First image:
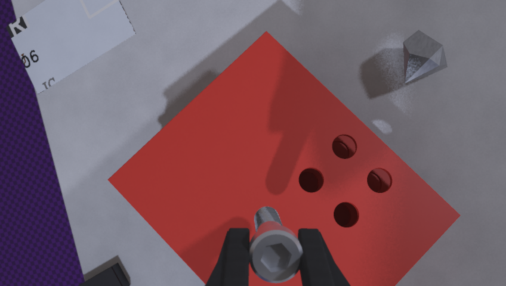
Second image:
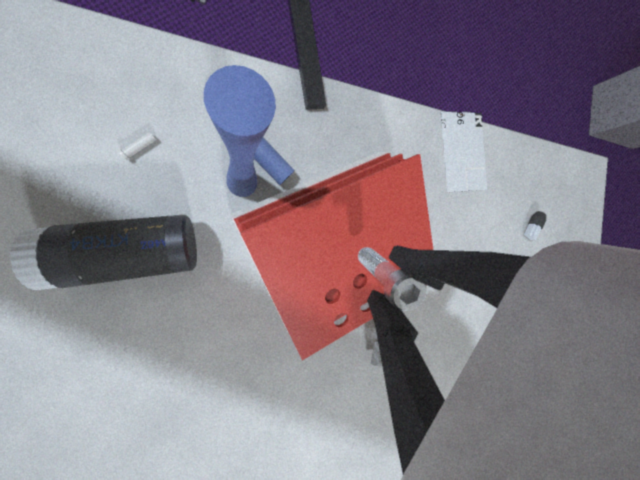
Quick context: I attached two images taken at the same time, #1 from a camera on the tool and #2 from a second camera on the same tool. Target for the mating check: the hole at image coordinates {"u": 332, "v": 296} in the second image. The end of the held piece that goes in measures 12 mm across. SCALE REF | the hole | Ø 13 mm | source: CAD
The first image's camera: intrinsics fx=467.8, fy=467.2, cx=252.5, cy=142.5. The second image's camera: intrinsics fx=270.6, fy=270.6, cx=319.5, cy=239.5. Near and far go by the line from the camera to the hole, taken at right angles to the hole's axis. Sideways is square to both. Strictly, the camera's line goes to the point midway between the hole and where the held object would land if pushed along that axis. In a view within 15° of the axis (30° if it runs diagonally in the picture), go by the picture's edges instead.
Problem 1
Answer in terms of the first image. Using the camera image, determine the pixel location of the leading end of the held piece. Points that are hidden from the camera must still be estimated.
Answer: (266, 218)
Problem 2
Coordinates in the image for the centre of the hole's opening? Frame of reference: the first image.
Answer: (346, 214)
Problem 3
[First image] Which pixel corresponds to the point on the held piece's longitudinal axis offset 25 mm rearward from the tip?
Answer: (269, 231)
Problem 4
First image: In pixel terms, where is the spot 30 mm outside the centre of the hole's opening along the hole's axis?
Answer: (359, 213)
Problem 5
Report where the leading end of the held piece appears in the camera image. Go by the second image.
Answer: (365, 255)
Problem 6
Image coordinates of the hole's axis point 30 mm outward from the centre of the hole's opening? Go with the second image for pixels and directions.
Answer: (352, 318)
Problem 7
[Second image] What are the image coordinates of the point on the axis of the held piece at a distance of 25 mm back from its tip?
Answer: (380, 268)
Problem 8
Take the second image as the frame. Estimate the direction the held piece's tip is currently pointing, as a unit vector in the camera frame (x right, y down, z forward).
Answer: [-0.18, -0.25, 0.95]
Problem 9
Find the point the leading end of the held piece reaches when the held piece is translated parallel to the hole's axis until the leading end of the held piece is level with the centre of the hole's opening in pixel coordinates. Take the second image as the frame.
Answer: (353, 247)
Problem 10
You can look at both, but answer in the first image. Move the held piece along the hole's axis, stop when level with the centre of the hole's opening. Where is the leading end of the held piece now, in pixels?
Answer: (265, 218)
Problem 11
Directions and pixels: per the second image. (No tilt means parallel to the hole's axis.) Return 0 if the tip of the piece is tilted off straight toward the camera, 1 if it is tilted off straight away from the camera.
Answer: 1
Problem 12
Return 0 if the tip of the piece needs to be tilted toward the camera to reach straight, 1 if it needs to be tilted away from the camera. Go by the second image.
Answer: 0
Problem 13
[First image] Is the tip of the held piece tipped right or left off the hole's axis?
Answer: Left
